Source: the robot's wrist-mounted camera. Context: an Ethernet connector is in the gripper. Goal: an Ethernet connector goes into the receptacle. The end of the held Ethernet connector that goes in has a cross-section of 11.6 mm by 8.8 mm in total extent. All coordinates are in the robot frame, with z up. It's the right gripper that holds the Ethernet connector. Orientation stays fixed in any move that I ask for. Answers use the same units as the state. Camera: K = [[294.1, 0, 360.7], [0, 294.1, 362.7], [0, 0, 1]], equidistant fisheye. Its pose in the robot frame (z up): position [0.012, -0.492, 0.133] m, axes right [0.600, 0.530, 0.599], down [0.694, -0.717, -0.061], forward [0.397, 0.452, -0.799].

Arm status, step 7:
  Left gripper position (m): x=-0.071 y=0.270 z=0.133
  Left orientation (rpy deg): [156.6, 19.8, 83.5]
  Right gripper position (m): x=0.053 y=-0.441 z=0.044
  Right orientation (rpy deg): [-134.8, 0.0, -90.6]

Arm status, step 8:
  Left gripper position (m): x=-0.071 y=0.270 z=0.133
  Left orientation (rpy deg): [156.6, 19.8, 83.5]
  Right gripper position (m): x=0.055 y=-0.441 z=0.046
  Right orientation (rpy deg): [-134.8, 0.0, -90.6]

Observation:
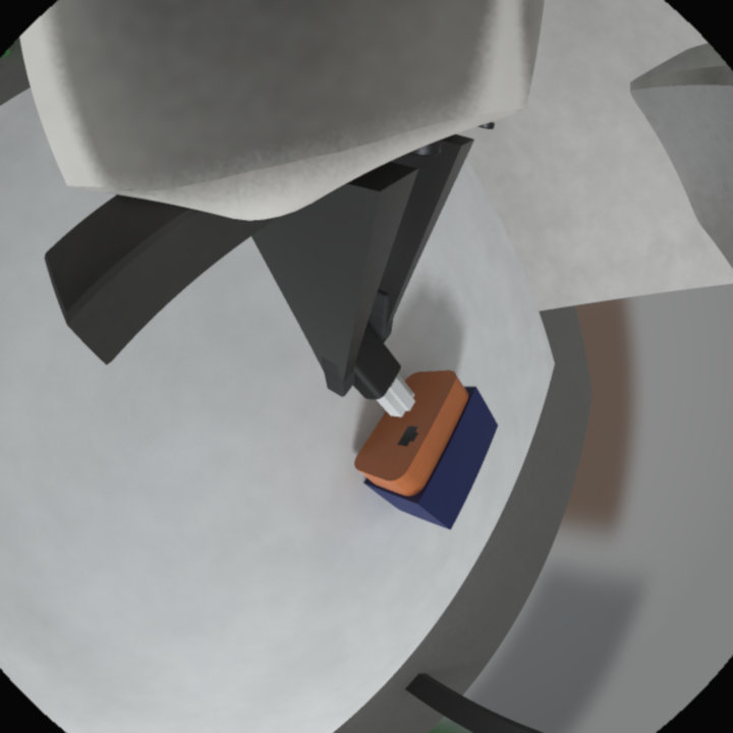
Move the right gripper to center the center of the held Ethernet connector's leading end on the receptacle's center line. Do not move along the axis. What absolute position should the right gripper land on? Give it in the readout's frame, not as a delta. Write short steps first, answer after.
Now at x=0.055 y=-0.441 z=0.046
Move by x=0.000 y=0.000 z=-0.016
x: 0.055 + 0.000 = 0.055
y: -0.441 + 0.000 = -0.441
z: 0.046 - 0.016 = 0.030
So: x=0.055 y=-0.441 z=0.030
